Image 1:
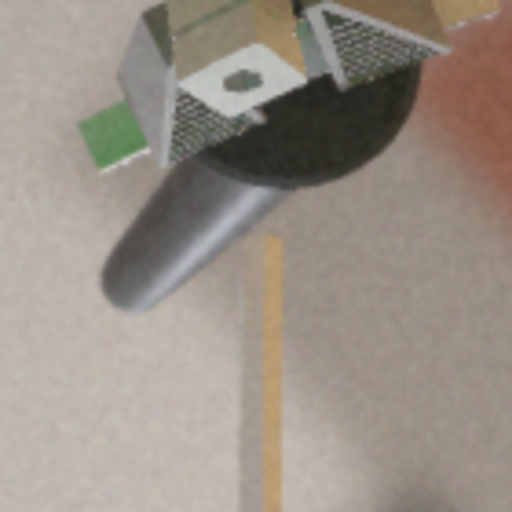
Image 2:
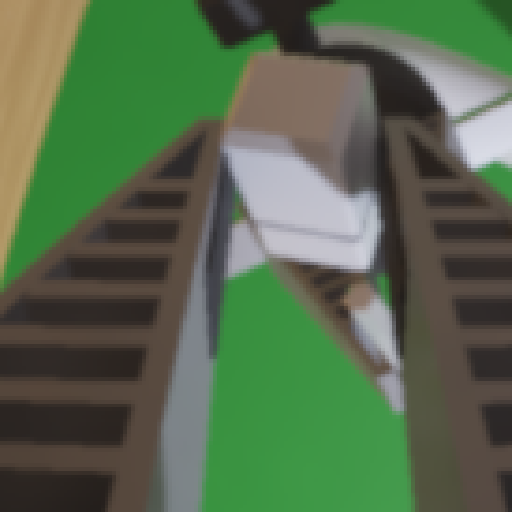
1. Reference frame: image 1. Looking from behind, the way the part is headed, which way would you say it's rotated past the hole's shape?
Clockwise.
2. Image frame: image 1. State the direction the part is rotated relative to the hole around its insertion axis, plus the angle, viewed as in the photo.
clockwise, 13.3°
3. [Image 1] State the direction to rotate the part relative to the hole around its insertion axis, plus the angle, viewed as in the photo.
counterclockwise, 13.3°
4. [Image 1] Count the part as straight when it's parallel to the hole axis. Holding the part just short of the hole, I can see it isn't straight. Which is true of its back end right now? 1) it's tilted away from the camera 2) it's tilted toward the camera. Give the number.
2
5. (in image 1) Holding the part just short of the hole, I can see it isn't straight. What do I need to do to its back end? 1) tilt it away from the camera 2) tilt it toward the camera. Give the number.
1
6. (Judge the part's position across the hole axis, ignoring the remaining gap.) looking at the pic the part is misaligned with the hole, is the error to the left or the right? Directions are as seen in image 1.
to the left
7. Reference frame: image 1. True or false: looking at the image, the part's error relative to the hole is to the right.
False
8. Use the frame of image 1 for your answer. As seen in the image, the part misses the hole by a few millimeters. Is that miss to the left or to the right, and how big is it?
To the left, 1.1 mm
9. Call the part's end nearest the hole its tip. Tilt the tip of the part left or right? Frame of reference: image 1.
Left
